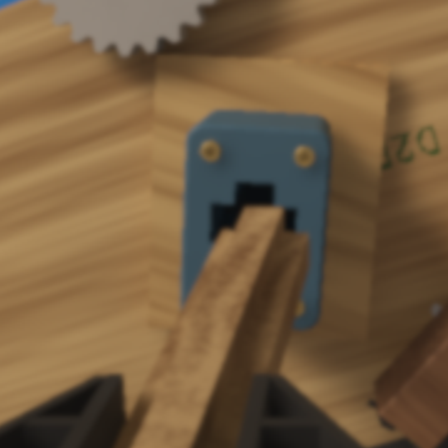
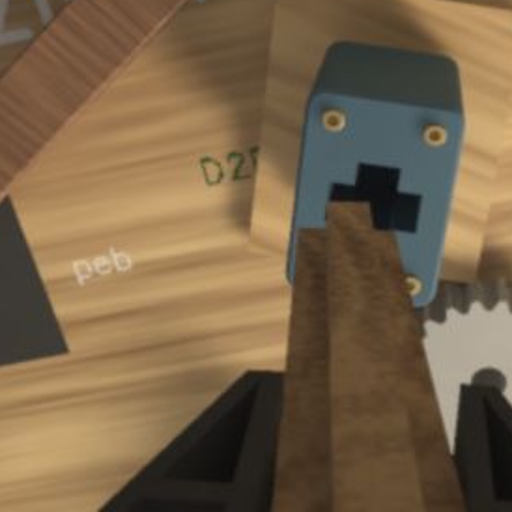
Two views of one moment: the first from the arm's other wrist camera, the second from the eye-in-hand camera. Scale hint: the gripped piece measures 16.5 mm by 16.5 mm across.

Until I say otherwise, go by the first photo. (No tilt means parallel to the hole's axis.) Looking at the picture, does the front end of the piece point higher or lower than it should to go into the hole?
higher

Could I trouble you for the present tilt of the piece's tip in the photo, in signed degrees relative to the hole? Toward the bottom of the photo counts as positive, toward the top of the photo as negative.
-10°

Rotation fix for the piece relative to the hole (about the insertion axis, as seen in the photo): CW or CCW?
CW

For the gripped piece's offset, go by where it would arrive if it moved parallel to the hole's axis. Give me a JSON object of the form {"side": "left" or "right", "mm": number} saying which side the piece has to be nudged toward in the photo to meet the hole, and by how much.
{"side": "left", "mm": 4}

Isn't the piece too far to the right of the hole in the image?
Yes

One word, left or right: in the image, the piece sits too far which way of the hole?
right

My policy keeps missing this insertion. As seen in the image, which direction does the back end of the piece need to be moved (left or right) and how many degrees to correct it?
Right, 6 degrees

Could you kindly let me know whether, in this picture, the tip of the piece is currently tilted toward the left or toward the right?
The tip is tilted toward the right.

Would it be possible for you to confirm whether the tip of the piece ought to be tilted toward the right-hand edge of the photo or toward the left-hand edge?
It ought to be tilted toward the left-hand edge.

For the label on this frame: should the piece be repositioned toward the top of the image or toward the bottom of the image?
Top
